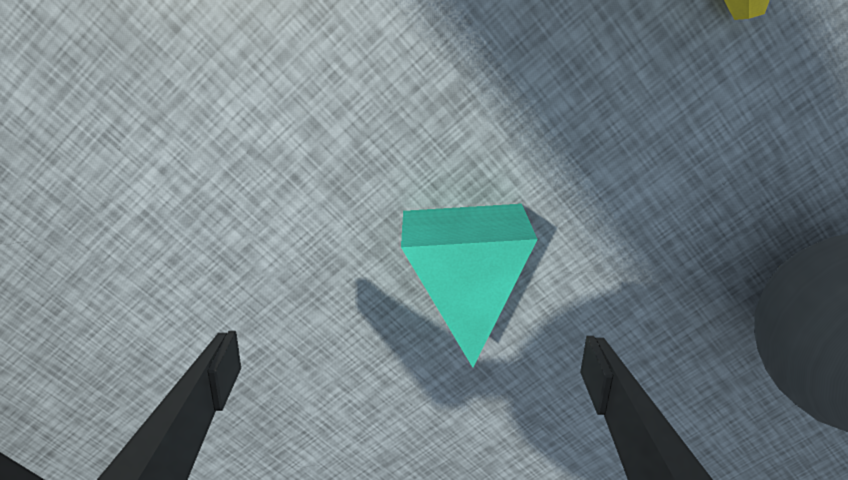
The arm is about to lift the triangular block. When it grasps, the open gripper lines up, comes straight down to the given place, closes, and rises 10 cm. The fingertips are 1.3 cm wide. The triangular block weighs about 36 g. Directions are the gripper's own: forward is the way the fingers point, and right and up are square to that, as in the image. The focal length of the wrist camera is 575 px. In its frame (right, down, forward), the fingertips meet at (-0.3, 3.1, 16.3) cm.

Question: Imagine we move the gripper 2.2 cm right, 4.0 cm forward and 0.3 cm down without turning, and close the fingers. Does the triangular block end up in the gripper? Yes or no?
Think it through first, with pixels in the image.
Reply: Open fingertips: (337, 288) and (614, 292)
Their height above the table: 3.5 cm
Way in: clear.
Between the pads: nothing. They close 0.2 cm short of it.
Answer: No

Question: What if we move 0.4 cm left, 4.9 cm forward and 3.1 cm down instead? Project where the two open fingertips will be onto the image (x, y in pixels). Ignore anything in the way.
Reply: (275, 339) and (528, 343)

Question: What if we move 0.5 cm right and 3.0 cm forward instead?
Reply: (281, 294) and (575, 298)
